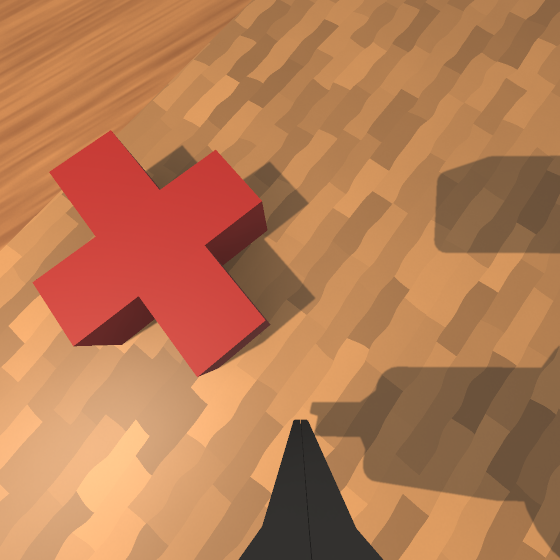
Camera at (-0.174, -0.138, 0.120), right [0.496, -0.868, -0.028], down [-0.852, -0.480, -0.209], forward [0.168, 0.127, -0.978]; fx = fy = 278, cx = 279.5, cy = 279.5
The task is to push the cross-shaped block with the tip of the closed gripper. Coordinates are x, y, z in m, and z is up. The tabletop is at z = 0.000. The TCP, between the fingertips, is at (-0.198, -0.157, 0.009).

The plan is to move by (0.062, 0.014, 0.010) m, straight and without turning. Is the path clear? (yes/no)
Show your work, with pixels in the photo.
Path of the gripper's tip: (300, 423) to (349, 255)
Height above the table: 0.009 m to 0.020 m
Nothing is in the way.
Answer: yes
